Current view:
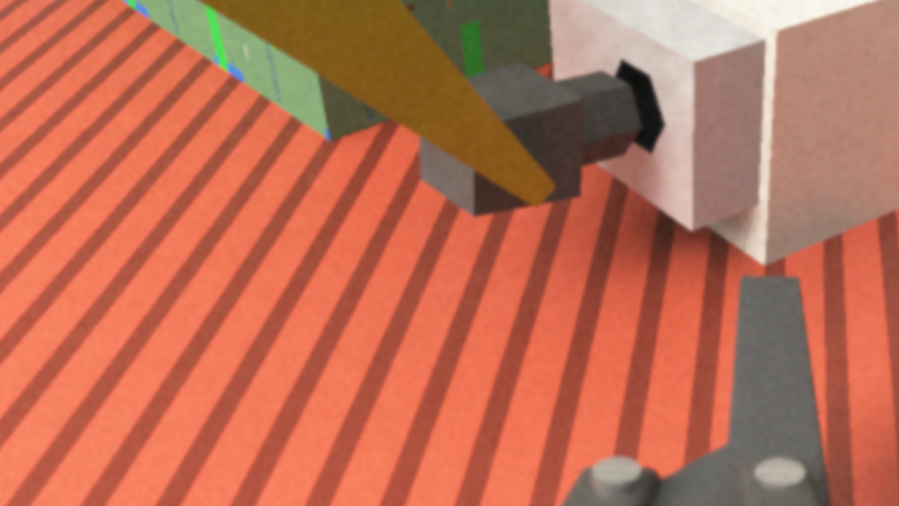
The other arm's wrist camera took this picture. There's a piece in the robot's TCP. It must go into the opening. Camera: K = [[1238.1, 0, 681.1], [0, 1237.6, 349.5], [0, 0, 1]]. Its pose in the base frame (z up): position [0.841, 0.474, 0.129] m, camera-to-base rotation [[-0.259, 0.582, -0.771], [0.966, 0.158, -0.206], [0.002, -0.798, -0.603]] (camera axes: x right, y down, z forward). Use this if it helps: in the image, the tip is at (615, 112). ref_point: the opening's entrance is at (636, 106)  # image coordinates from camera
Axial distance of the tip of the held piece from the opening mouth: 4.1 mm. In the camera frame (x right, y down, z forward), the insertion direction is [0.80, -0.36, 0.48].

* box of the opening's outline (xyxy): [610, 60, 663, 152]
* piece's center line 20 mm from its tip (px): (523, 135)
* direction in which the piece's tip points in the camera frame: [0.75, -0.31, 0.58]
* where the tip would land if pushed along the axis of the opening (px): (634, 106)

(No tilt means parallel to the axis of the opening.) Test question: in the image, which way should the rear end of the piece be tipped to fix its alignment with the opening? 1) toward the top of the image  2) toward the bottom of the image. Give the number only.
2

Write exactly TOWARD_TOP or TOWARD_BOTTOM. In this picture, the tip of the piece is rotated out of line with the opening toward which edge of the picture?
TOWARD_BOTTOM

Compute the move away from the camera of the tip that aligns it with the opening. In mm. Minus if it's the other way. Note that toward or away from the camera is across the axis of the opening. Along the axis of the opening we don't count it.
-1

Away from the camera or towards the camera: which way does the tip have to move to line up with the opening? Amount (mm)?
1 mm towards

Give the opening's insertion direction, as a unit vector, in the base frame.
[-0.78, 0.62, 0.00]

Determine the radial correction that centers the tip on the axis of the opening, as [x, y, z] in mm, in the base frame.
[0.4, 0.5, 0.2]

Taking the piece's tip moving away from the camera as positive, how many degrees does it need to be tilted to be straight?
-7°

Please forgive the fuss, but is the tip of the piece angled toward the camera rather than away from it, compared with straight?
No
